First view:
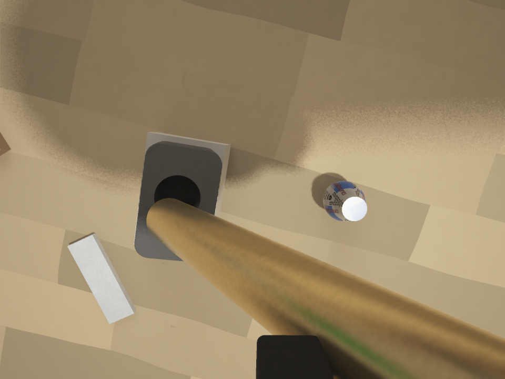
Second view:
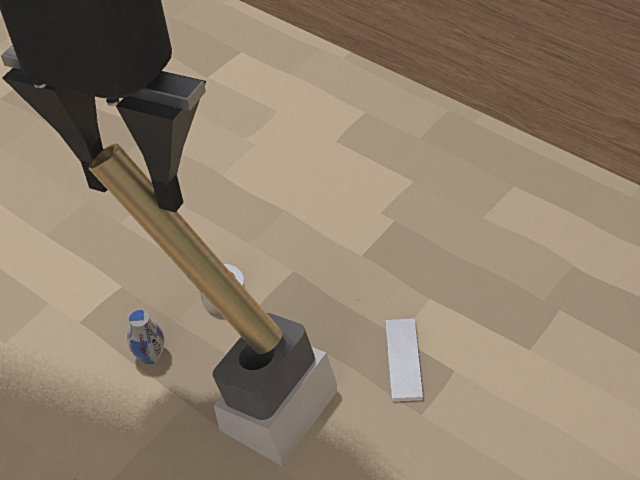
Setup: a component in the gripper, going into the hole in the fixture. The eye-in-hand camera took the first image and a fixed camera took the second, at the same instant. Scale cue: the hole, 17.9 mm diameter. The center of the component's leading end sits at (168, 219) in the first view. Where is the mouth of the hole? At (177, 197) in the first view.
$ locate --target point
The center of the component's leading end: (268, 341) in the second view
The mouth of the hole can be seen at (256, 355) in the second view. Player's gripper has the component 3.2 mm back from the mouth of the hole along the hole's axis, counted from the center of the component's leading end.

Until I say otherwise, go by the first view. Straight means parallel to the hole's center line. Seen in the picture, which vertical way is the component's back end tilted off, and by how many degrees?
Up, 2°
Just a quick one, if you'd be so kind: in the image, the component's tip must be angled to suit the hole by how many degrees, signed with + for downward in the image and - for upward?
-2°
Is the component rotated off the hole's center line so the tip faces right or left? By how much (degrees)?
22° left
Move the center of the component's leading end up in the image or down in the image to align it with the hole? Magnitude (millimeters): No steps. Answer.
7.6 mm up
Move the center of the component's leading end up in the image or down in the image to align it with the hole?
Up
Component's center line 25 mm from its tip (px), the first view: (193, 234)
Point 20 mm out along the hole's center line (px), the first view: (175, 209)
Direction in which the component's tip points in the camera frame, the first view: [-0.53, -0.12, 0.84]
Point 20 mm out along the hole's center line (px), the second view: (244, 328)
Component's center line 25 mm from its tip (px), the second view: (237, 306)
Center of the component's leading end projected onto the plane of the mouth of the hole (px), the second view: (270, 345)
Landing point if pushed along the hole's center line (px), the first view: (168, 217)
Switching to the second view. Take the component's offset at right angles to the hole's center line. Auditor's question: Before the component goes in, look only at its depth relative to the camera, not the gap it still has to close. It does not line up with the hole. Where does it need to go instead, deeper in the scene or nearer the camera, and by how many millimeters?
Nearer the camera, 2.9 mm
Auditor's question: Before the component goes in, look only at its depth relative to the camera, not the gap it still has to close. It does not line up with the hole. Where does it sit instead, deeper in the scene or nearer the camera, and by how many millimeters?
Deeper in the scene, 2.9 mm
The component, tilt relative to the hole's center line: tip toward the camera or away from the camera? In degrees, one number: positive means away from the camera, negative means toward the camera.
-14
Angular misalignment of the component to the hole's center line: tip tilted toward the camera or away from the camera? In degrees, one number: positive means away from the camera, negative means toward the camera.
-14
